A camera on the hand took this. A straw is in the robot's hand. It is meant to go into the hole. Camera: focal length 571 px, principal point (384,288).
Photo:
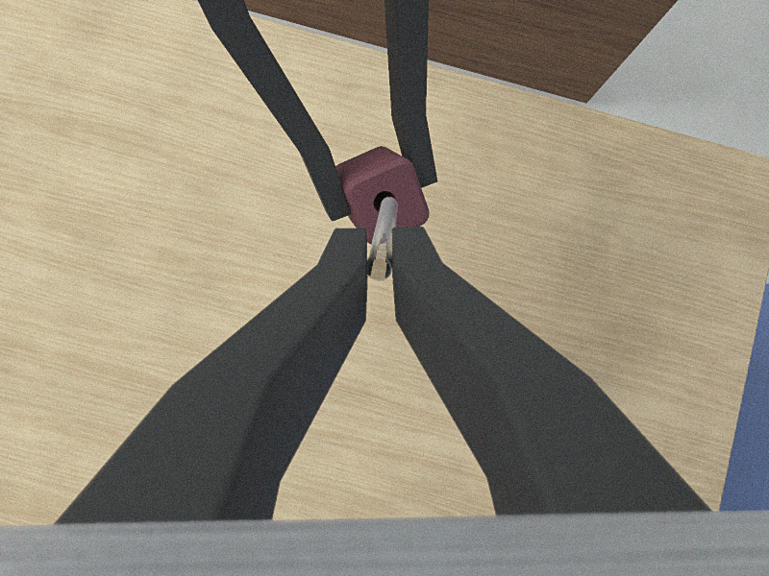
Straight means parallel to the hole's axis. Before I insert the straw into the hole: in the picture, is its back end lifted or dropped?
Lifted

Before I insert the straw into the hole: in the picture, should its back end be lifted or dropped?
Dropped

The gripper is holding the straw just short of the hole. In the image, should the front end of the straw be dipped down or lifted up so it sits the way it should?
up

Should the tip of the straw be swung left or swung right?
It should be swung left.

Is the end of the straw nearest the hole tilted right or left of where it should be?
right
